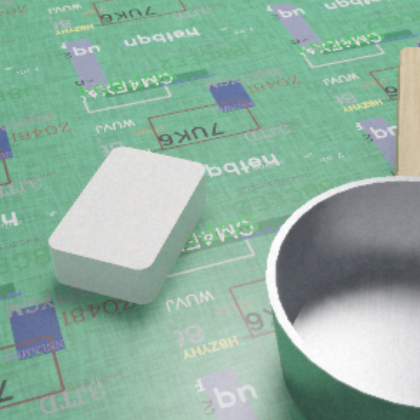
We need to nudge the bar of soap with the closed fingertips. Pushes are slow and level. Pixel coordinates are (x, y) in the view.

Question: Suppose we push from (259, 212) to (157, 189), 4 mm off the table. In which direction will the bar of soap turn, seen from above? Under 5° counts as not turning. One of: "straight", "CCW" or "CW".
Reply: CCW
